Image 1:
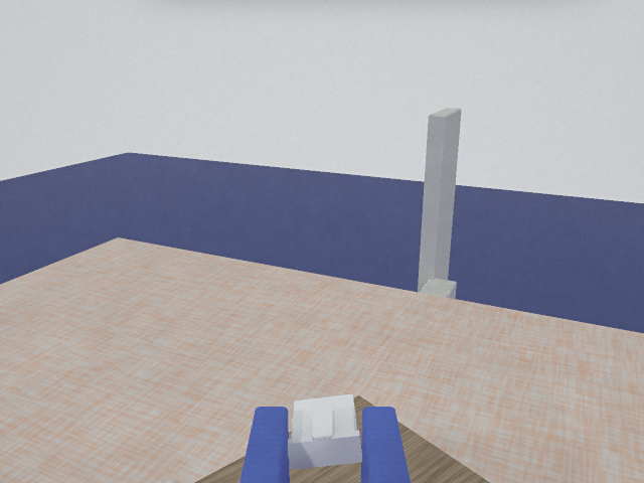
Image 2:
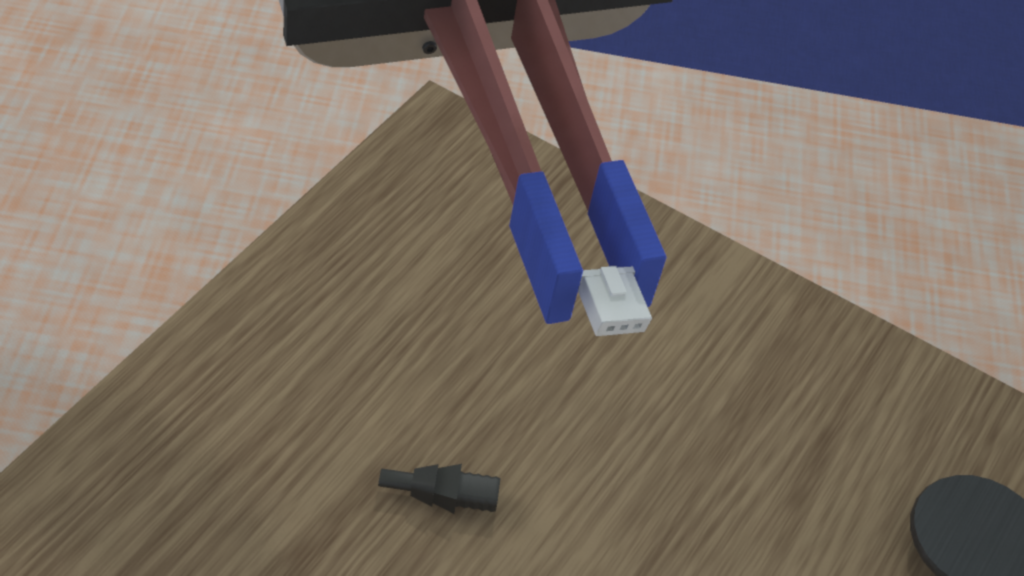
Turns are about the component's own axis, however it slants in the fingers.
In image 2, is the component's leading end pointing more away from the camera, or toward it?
Toward
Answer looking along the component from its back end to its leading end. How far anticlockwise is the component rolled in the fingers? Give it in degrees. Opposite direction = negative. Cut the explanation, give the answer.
+8
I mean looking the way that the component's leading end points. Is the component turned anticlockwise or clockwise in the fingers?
Anticlockwise
